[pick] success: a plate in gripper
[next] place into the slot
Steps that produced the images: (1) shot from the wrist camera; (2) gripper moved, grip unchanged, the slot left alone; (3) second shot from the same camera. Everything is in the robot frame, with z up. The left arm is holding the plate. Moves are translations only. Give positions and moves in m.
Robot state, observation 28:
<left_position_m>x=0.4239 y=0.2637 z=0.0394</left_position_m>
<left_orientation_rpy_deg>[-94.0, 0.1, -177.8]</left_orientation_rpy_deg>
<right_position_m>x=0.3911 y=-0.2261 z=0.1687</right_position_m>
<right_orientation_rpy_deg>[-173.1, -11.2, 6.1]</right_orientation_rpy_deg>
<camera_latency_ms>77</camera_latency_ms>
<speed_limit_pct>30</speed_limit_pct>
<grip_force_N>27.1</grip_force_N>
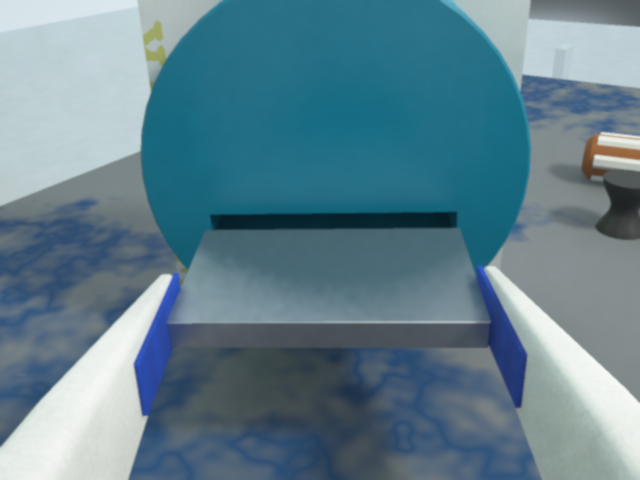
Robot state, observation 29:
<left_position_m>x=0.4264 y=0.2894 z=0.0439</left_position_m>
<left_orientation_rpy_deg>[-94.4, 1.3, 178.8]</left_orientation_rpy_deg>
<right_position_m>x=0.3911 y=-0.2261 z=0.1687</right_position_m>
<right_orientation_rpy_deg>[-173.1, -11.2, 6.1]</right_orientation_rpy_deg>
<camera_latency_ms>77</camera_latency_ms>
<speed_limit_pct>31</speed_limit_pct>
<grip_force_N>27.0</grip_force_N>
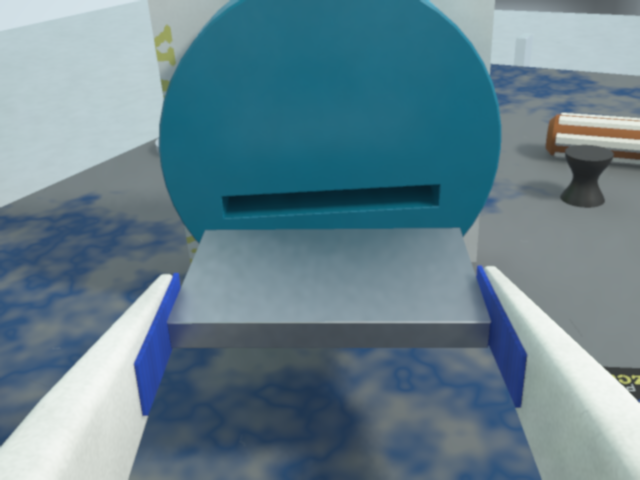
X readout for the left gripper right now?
0.4264 m
